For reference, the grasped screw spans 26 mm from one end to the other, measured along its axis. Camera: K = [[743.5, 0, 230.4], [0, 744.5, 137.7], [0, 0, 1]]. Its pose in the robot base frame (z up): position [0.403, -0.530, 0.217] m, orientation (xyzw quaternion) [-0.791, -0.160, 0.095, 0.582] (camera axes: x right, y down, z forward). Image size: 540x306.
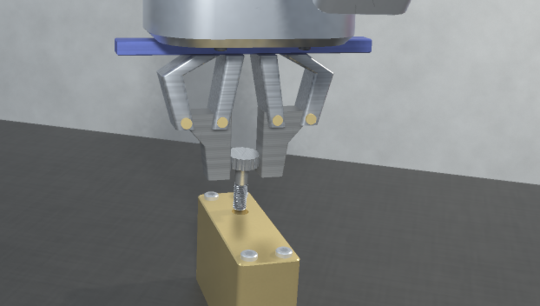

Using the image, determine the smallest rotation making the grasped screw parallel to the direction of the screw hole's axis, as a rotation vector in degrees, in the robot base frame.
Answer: [-3, -3, 0]
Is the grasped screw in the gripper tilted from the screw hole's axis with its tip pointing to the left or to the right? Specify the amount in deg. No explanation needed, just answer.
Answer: 1° left
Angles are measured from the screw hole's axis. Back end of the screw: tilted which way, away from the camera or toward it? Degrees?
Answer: Toward the camera, 4°
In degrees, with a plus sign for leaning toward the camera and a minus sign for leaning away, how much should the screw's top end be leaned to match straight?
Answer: -4°
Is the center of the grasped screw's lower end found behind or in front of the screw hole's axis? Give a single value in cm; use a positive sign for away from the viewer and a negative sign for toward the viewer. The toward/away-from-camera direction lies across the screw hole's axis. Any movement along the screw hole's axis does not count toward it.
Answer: 0.0
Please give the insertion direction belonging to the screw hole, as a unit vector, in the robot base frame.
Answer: [0.00, 0.00, -1.00]
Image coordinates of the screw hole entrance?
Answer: (240, 211)
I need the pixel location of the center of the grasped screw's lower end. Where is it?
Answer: (239, 207)
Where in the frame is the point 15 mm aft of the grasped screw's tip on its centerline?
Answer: (241, 177)
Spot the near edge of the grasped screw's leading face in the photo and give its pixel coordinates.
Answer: (239, 210)
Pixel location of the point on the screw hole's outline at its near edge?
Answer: (240, 214)
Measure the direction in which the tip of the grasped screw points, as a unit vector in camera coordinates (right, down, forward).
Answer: [-0.06, 0.93, 0.36]
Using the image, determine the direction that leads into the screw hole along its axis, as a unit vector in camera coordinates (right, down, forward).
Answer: [-0.04, 0.95, 0.30]
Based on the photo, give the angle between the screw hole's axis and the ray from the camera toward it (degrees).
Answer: 67
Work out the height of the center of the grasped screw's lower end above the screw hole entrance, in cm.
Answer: 0.2
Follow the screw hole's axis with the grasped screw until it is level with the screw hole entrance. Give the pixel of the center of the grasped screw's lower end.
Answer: (239, 211)
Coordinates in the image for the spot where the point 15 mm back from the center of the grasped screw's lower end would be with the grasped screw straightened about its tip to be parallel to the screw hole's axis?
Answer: (240, 176)
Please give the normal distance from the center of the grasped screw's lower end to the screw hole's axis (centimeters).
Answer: 0.1
